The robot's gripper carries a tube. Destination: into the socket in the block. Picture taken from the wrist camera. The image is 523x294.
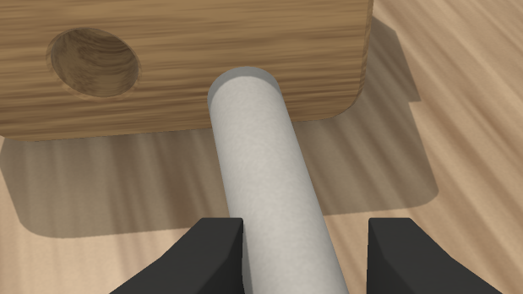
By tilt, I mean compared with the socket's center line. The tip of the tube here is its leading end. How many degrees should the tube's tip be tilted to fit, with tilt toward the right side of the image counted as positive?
6°

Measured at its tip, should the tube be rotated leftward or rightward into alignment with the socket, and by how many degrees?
Rightward, 6°

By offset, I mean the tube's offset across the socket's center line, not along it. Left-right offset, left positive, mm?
-30.8 mm

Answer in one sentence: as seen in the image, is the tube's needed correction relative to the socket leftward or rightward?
Its needed correction is leftward.

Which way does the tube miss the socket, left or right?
right

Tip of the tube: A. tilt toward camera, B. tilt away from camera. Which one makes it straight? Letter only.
A

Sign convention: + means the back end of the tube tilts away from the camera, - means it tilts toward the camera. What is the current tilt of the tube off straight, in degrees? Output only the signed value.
-4
